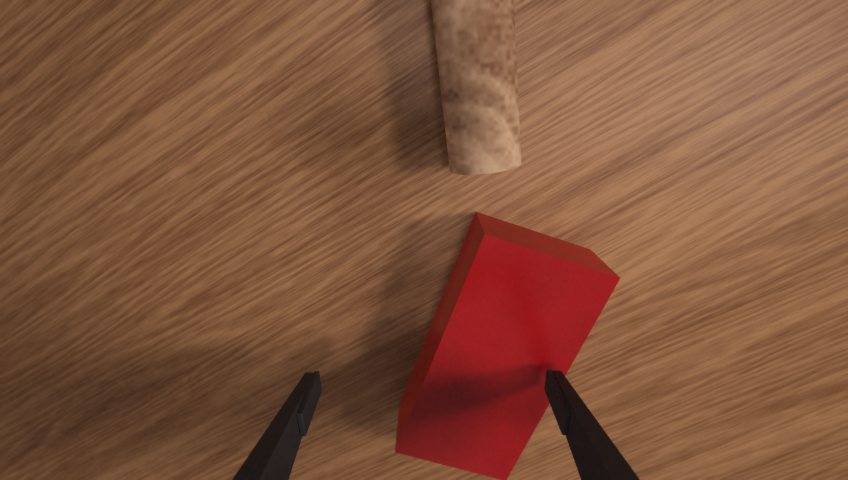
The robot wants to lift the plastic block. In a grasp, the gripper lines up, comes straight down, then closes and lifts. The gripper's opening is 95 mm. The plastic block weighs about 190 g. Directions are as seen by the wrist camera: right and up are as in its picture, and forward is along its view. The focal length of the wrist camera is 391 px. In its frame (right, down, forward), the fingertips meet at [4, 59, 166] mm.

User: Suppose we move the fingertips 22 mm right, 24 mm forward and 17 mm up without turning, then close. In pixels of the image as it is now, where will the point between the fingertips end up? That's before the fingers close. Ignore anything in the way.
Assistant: [477, 326]

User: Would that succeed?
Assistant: Yes.

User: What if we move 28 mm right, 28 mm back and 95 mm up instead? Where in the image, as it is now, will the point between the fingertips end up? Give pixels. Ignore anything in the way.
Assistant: [514, 138]

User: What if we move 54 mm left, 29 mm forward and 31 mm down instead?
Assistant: [323, 420]

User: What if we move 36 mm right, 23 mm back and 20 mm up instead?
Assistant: [533, 346]

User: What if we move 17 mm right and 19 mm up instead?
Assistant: [473, 335]

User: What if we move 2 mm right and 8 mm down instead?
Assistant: [437, 399]
